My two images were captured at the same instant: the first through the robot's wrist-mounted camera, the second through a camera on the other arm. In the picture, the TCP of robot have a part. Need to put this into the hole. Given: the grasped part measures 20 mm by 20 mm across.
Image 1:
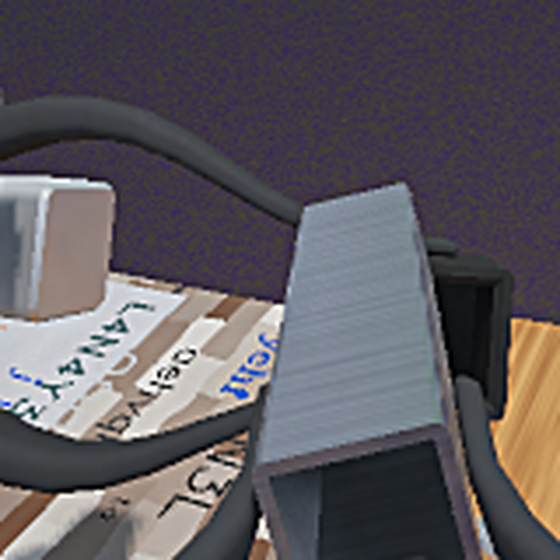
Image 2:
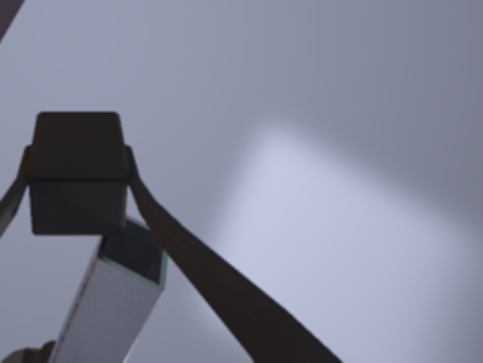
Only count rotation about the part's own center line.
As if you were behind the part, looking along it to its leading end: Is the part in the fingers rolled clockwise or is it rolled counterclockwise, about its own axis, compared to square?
Counterclockwise

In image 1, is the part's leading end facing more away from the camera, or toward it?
Away

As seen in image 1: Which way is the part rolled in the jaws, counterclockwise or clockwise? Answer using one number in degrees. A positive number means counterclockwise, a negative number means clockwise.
+13

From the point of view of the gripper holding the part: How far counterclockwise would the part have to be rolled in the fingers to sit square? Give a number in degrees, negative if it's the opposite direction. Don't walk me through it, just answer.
-13

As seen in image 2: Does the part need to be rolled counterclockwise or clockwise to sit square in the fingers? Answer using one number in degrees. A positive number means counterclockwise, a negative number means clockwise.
+13
